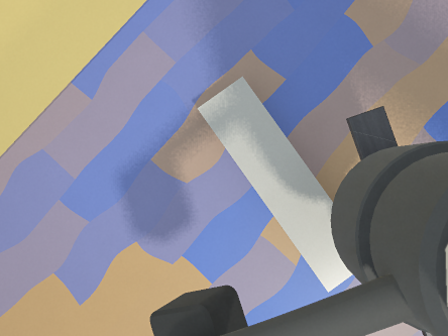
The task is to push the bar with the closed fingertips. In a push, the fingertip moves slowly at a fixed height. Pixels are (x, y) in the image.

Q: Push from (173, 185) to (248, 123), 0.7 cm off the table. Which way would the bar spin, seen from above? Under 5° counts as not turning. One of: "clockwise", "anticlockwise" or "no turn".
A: clockwise
